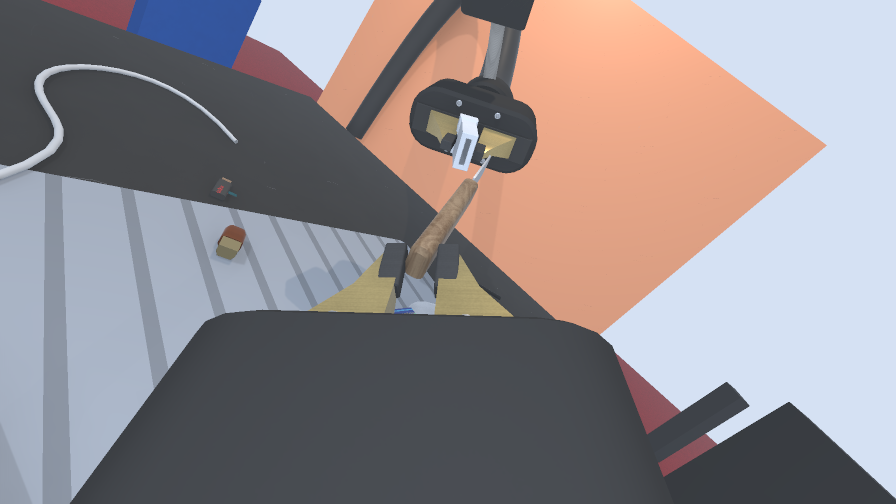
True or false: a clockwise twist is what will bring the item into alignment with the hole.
False
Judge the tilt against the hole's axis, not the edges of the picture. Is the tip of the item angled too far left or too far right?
Too far right
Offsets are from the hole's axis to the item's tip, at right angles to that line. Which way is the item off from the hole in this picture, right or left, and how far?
Right, 14.8 mm
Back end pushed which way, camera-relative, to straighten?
Away from the camera.
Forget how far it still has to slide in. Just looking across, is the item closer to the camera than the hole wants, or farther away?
farther away
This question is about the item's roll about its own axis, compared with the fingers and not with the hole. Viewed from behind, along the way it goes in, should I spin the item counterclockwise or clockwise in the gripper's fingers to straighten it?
counterclockwise
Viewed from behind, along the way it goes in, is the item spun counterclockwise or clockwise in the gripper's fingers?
clockwise
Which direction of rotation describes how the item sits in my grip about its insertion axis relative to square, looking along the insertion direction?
Clockwise
